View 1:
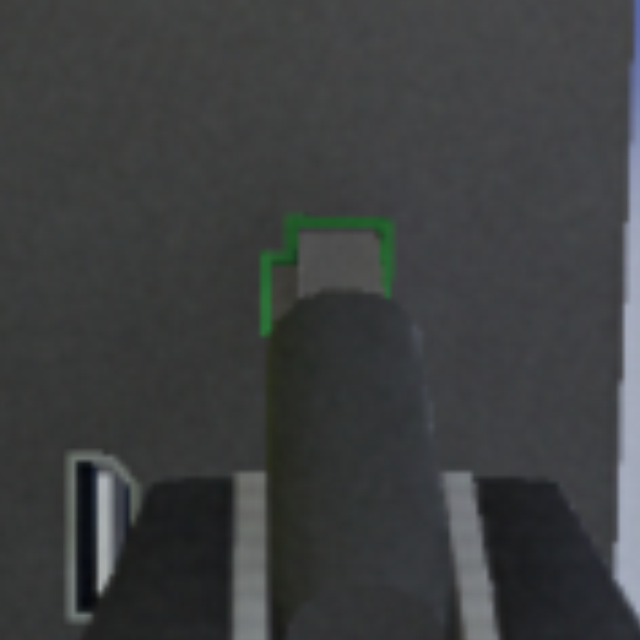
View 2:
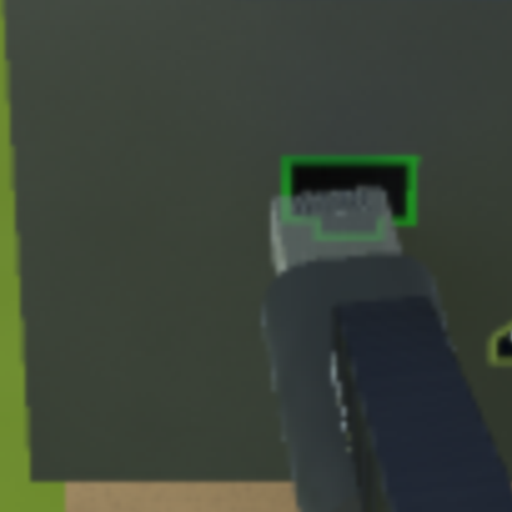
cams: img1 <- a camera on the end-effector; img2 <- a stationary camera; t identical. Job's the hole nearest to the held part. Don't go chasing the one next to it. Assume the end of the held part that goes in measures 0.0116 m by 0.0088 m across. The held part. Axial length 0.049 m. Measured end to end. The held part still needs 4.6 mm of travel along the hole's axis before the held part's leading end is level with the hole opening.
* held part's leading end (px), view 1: (336, 290)
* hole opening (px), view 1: (338, 295)
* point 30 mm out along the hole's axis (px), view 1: (317, 436)
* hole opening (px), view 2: (349, 189)
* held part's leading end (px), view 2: (327, 217)
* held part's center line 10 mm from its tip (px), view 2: (341, 274)
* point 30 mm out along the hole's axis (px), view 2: (341, 388)
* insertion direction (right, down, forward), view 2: [-0.04, -0.48, 0.87]
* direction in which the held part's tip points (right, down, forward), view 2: [-0.21, -0.40, 0.89]
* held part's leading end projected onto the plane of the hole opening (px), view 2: (328, 189)
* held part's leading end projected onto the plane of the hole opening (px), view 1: (339, 272)
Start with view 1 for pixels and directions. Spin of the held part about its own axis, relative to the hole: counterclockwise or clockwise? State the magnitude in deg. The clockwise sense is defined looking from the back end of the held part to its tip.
0.0°
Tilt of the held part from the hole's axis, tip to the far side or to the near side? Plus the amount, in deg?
near side, 8.9°
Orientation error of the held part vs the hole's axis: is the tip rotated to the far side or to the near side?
near side
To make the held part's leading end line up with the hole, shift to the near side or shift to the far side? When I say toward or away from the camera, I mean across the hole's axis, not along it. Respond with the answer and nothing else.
far side
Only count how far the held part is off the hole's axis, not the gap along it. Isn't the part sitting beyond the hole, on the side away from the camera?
No
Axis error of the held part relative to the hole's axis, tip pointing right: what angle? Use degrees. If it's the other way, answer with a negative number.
-6.2
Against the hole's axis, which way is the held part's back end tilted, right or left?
right
